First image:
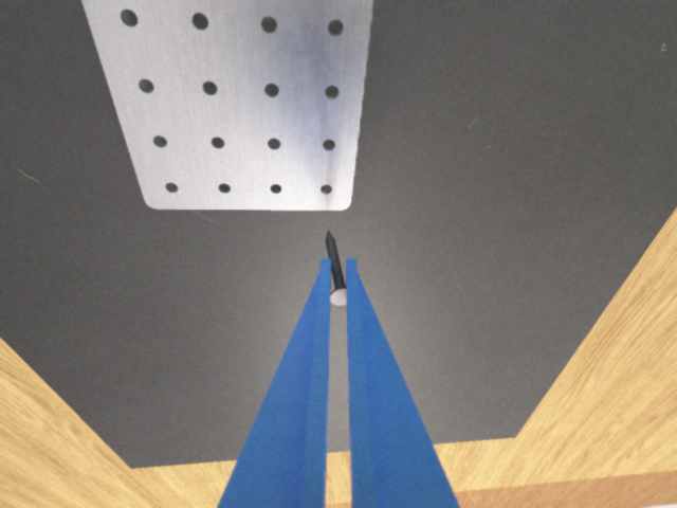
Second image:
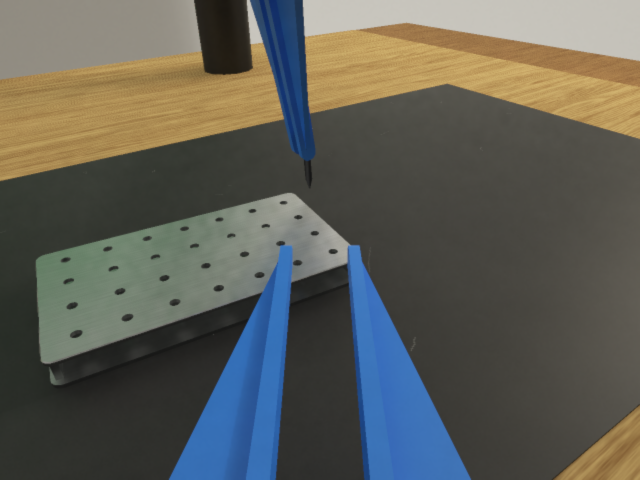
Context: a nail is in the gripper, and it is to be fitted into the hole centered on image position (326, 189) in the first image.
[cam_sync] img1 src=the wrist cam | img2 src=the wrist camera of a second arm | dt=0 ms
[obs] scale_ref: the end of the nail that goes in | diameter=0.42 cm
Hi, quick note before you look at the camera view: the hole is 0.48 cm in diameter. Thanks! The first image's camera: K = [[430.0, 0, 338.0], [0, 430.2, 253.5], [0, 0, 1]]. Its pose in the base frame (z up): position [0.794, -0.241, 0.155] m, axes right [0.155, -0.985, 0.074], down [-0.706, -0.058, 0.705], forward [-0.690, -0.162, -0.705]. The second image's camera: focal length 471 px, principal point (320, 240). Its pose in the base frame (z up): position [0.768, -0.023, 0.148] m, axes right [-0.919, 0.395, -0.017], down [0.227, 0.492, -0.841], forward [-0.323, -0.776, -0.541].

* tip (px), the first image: (328, 230)
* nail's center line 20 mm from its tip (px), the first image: (335, 264)
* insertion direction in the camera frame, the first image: [-0.07, -0.71, 0.70]
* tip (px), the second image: (309, 188)
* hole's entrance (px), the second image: (283, 202)
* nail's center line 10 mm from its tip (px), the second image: (308, 173)
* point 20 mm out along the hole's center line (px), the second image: (281, 172)
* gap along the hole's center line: 4 mm
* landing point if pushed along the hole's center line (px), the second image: (309, 194)
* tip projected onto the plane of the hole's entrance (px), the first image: (327, 224)
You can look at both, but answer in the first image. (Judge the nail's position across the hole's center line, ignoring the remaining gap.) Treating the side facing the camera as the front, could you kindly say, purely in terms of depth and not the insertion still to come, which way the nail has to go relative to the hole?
Toward the front
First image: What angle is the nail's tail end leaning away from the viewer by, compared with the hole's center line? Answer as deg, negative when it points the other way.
0
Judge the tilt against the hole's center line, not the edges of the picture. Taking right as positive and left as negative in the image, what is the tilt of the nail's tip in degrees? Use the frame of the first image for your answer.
-5°
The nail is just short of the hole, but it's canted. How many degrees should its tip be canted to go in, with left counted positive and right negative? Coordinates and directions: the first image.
-5°
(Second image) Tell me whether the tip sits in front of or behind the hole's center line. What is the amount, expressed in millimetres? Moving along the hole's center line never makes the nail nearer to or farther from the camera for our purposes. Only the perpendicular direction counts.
9 mm behind
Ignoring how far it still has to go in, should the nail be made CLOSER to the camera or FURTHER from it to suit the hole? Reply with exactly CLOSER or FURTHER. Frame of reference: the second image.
CLOSER
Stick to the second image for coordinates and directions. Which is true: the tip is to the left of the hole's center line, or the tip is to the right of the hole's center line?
right
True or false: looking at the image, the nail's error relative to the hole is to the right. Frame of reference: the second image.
True
